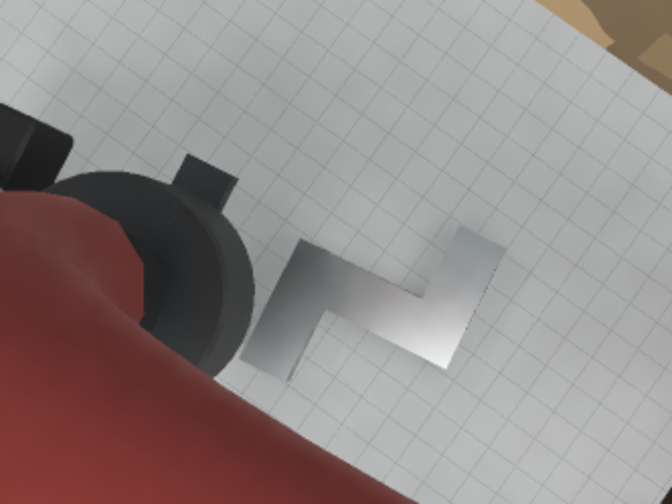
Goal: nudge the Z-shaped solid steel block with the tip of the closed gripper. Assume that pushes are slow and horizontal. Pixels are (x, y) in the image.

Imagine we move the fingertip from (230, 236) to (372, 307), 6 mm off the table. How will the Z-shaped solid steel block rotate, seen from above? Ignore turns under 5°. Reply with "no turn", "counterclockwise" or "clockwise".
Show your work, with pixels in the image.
In the image, it goes mostly right.
The center of mass is at (374, 303).
The push's line passes through the center of mass.
Pushing right, through the center of mass, slides it with almost no turn.
Answer: no turn
